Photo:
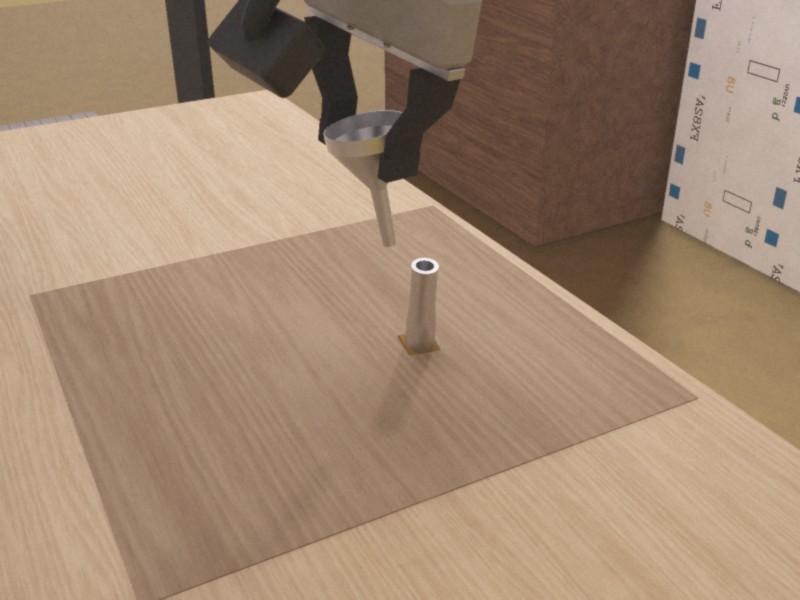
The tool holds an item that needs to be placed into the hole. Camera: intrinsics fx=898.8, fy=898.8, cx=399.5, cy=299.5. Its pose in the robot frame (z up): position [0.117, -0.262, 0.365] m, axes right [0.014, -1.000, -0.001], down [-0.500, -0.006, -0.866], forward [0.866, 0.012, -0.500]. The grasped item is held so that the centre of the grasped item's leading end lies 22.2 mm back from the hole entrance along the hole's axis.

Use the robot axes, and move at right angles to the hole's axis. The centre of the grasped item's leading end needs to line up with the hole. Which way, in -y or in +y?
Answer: -y

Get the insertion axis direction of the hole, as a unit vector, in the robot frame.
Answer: [0.13, 0.04, -0.99]

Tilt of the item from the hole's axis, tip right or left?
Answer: Right

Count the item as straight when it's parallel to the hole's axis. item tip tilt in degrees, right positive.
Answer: 12.6
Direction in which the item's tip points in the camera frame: [0.17, 0.86, 0.49]
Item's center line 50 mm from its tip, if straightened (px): [392, 179]
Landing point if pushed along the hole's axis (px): [388, 270]
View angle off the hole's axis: 55.1°
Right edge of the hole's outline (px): [434, 266]
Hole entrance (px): [425, 265]

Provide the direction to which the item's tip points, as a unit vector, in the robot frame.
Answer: [0.00, -0.17, -0.98]

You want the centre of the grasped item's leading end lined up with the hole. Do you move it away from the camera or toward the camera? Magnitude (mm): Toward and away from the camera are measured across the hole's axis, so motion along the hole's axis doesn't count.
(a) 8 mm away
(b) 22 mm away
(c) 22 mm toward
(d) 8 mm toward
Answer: a

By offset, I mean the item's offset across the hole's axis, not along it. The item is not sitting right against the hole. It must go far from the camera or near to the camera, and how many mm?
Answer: Far from the camera, by 8 mm.
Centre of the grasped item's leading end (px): [389, 243]
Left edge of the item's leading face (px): [383, 244]
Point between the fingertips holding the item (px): [366, 157]

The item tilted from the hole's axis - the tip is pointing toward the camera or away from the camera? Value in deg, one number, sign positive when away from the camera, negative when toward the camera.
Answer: -7.2

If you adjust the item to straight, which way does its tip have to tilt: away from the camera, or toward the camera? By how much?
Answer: Away from the camera, 7.2 degrees
